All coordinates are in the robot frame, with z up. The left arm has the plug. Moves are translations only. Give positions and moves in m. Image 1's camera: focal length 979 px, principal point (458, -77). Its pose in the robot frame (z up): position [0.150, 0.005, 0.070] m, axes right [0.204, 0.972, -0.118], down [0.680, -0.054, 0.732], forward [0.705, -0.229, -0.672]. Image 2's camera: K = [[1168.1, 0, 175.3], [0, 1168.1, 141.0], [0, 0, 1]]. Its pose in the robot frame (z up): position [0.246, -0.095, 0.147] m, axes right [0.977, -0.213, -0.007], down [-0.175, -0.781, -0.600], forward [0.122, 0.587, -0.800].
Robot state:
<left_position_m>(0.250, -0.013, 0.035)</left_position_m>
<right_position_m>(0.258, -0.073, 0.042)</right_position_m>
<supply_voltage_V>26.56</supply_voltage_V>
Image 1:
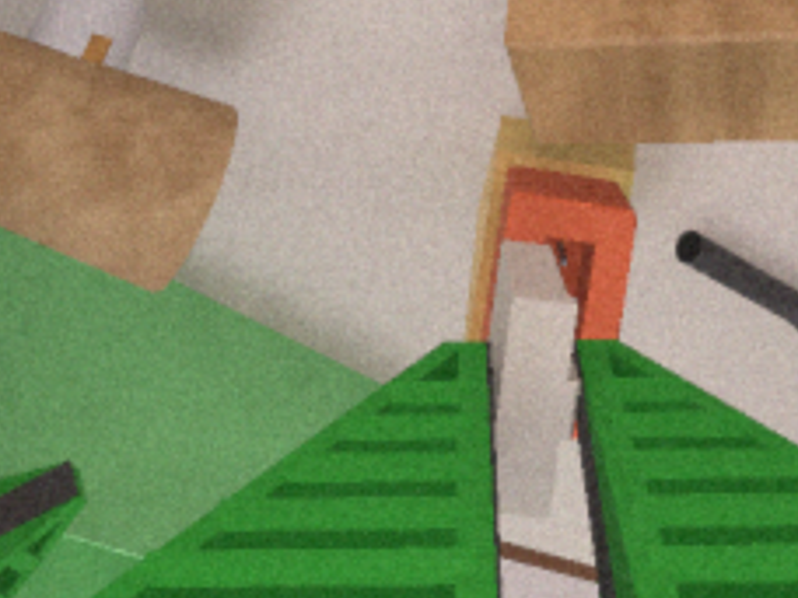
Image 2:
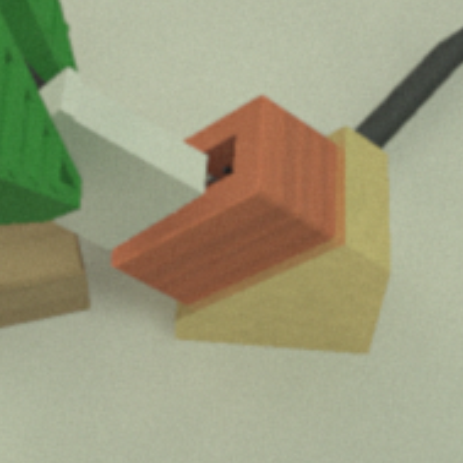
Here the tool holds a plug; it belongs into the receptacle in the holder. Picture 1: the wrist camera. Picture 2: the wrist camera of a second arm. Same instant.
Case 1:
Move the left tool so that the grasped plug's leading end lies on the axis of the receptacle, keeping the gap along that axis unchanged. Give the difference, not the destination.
(0.002, 0.005, 0.000)
